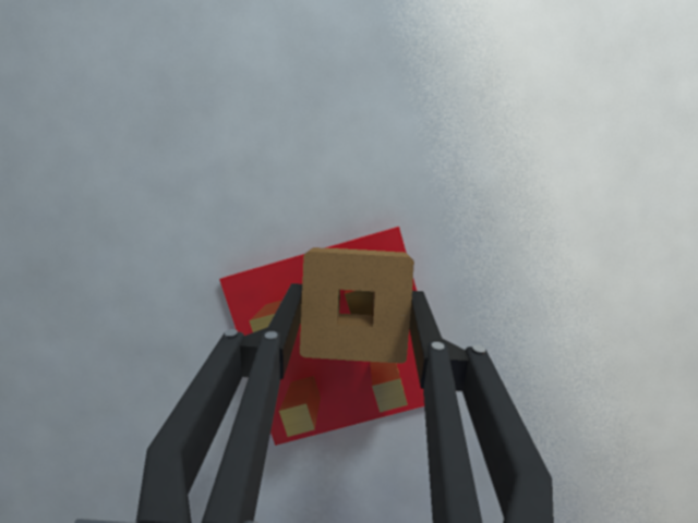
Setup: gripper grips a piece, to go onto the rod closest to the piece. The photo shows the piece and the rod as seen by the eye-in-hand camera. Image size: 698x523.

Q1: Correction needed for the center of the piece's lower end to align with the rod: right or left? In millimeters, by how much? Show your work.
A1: Leading end at (356, 298), rod at (362, 303)
Gap along the axis ≈ 9.2 mm
Pushed straight on, it lands at (356, 294)
Its miss has a component of 6.3 px left
Scale that way ≈ 1.82 px/mm
Offset = 6.3 / 1.82 = 3.5 mm
Answer: Right, 3.5 mm
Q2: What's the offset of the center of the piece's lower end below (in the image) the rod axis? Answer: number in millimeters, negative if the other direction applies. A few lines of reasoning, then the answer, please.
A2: Leading end at (356, 298), rod at (362, 303)
Gap along the axis ≈ 9.2 mm
Pushed straight on, it lands at (356, 294)
Its miss has a component of 8.9 px up in the image
Scale that way ≈ 1.79 px/mm
Offset = 8.9 / 1.79 = 5.0 mm
Answer: -5.0
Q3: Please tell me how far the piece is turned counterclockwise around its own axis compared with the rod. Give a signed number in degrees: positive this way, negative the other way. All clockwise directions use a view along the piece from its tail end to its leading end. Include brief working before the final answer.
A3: Across its leading end, its midline runs from (307, 295) to (405, 301)
Matched to the rod, that would run from (309, 311) to (403, 285)
So it's rolled about 19° clockwise
Answer: -19
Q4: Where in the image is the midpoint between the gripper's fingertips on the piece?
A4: (356, 299)
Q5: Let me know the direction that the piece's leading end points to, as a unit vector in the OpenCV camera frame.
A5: [0.03, -0.13, 0.99]
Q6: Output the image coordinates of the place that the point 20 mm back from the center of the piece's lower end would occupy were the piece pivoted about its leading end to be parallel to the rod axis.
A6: (356, 307)
